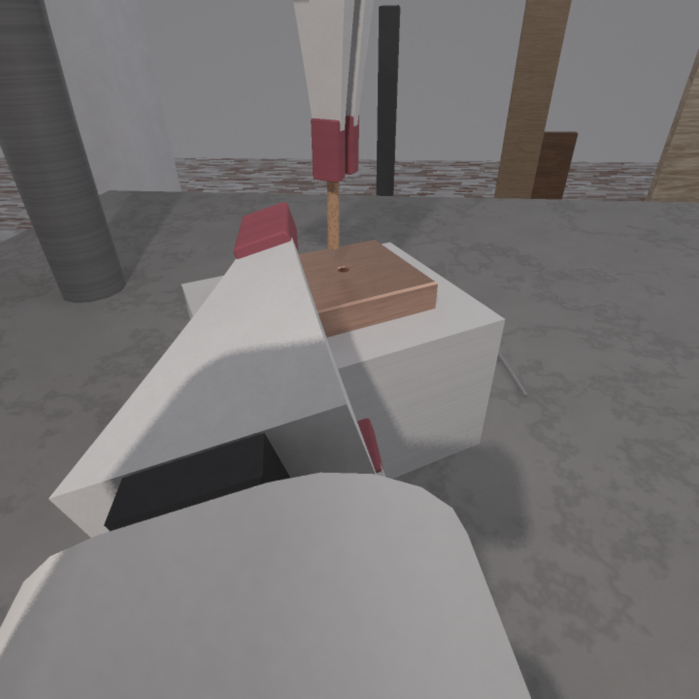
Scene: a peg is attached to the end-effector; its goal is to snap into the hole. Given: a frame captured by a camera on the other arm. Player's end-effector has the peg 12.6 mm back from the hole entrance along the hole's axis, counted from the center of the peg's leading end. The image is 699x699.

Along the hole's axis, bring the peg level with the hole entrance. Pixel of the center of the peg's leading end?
[334, 268]
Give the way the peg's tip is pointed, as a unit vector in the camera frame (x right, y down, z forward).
[-0.01, 0.83, 0.56]
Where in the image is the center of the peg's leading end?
[333, 247]
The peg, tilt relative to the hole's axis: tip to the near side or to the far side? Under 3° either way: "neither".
neither
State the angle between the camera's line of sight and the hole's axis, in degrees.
65
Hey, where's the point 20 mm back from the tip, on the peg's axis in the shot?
[333, 211]
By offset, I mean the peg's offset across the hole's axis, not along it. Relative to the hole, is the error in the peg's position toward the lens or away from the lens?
Away from the lens
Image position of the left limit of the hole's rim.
[337, 269]
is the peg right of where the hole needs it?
no
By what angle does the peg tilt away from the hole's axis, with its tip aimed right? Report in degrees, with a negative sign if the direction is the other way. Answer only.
-2
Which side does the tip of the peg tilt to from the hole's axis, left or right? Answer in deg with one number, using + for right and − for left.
-2
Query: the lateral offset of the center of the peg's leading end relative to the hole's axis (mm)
5.4
